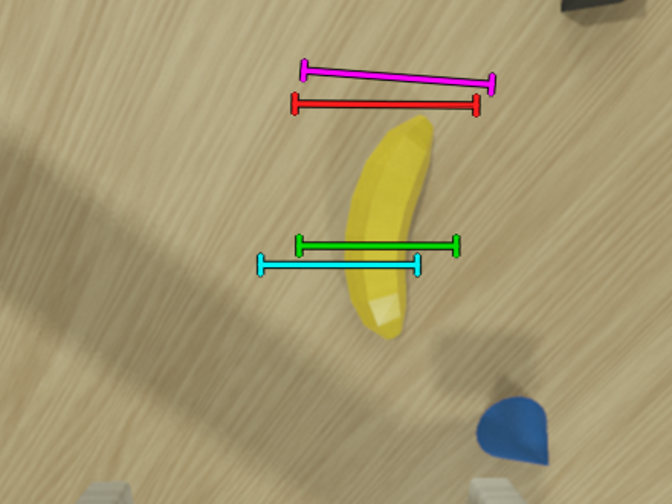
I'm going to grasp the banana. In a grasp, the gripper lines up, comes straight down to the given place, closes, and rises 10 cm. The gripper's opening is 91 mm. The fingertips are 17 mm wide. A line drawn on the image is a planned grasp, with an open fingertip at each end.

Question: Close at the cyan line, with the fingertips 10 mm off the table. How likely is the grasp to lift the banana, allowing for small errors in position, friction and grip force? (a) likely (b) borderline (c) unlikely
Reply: a
